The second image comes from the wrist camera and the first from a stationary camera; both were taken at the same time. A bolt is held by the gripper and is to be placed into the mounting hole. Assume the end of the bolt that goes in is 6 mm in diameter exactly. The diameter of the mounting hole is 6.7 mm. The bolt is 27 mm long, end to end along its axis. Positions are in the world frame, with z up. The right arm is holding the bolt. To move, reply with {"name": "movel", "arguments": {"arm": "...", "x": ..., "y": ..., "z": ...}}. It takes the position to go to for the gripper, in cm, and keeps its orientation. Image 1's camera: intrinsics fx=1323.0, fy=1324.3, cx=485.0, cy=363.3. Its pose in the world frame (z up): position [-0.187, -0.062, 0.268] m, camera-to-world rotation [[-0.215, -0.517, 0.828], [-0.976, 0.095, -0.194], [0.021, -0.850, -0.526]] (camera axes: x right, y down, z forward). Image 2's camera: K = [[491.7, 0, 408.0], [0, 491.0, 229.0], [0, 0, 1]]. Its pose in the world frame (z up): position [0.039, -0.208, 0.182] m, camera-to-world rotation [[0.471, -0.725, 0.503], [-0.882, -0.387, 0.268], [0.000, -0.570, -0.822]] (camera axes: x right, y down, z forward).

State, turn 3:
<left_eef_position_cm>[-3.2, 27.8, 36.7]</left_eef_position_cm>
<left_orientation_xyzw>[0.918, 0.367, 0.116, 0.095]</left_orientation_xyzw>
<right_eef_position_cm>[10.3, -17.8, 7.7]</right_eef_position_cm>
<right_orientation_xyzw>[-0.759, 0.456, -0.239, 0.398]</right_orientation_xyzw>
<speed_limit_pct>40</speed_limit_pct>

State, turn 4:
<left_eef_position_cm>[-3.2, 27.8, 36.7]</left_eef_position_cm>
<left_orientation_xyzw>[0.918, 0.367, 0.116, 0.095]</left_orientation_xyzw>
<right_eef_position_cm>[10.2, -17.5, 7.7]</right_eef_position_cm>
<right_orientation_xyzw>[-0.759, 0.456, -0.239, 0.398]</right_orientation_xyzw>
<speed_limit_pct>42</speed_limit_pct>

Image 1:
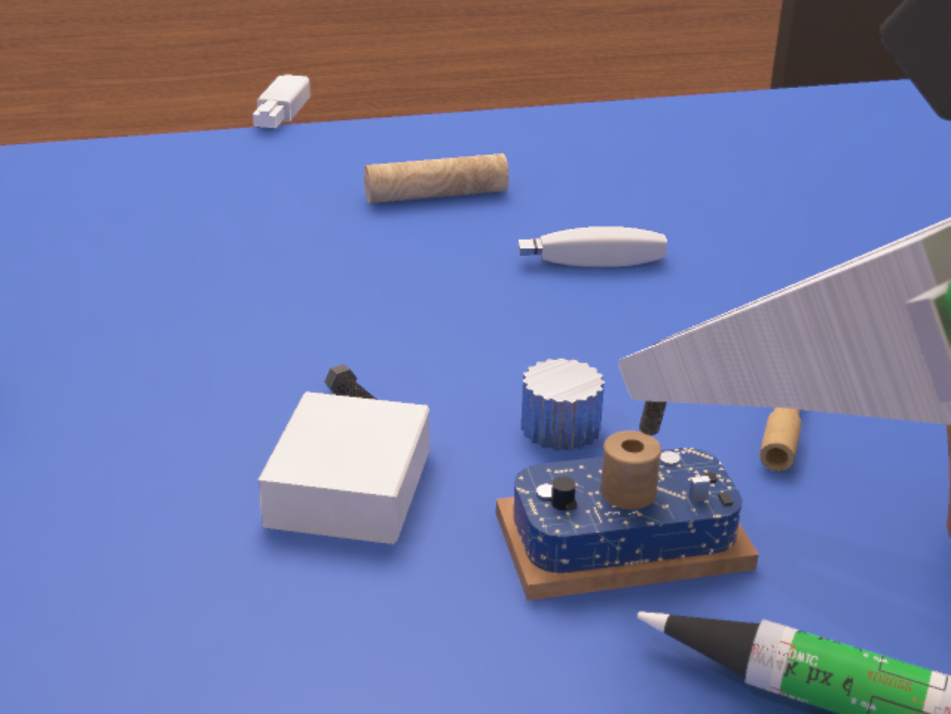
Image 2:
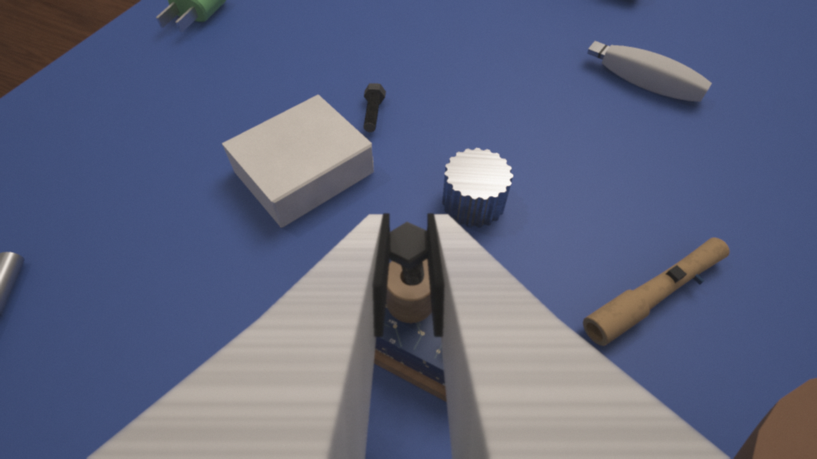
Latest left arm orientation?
[0.918, 0.367, 0.116, 0.095]
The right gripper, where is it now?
[10.2, -17.5, 7.7]
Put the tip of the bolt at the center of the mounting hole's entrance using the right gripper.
{"name": "movel", "arguments": {"arm": "right", "x": 10.6, "y": -17.2, "z": 6.9}}
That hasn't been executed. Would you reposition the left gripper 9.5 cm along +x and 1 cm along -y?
{"name": "movel", "arguments": {"arm": "left", "x": 6.3, "y": 26.8, "z": 36.7}}
